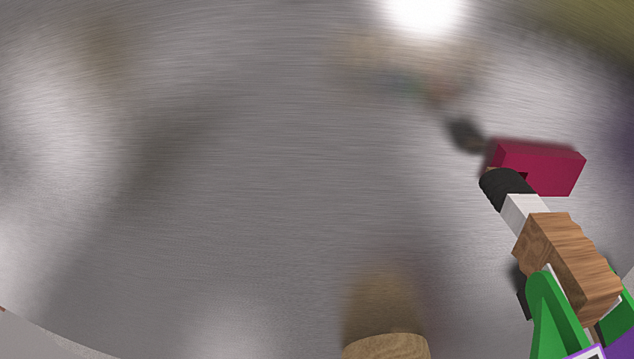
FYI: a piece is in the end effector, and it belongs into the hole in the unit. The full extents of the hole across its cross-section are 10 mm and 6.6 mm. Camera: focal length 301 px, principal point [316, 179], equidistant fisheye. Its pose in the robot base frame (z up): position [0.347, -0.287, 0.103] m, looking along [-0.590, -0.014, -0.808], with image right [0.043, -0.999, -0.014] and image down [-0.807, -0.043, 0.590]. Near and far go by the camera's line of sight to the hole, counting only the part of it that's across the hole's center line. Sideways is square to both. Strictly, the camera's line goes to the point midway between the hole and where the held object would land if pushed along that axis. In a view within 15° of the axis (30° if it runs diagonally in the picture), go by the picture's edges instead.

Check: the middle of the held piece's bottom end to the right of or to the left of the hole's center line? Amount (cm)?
0.7 cm left
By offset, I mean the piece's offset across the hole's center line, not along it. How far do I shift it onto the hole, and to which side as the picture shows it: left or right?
7 mm to the right
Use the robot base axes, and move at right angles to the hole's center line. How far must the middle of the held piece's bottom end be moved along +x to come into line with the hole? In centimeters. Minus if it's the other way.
-0.3
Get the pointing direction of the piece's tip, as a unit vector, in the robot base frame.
[-0.10, -0.05, -0.99]
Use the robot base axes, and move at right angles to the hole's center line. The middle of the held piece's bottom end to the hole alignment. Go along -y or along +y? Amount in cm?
1.6 cm -y
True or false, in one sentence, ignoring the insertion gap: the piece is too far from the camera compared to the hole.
False, it is not too far from the camera.
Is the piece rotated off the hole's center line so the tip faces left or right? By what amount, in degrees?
3 degrees left
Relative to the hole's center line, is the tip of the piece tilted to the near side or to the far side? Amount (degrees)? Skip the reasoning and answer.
6 degrees to the far side
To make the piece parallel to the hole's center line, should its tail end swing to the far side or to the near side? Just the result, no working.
Far side
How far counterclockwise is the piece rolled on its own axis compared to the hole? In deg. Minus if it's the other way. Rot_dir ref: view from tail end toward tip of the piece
1
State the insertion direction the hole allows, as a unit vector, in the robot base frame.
[0.00, 0.00, -1.00]
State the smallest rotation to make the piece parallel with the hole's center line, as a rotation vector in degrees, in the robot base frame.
[3, -6, 0]
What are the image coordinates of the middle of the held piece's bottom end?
[493, 173]
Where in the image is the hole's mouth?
[518, 178]
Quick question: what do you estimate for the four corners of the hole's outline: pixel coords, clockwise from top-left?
[512, 172], [528, 172], [523, 184], [507, 183]
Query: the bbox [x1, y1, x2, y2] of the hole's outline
[507, 172, 528, 184]
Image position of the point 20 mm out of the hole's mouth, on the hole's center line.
[539, 207]
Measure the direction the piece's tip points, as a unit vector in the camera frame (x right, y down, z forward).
[0.06, -0.50, 0.86]
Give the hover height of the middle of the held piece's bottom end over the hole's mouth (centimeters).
0.1
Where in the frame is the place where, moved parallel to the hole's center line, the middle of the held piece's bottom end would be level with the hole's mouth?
[492, 171]
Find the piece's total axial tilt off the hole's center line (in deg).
6
